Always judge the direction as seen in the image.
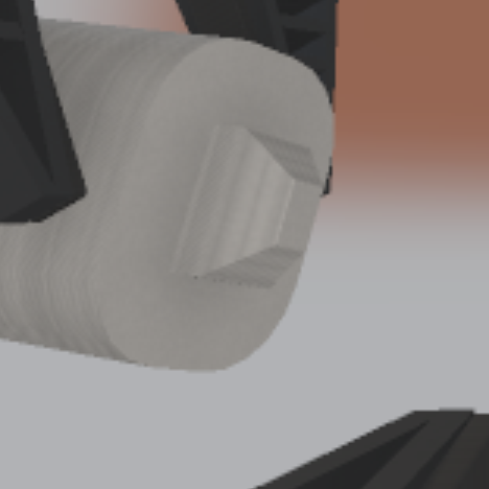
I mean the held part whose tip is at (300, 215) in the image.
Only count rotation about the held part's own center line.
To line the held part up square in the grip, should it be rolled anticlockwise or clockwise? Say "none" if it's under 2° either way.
Anticlockwise
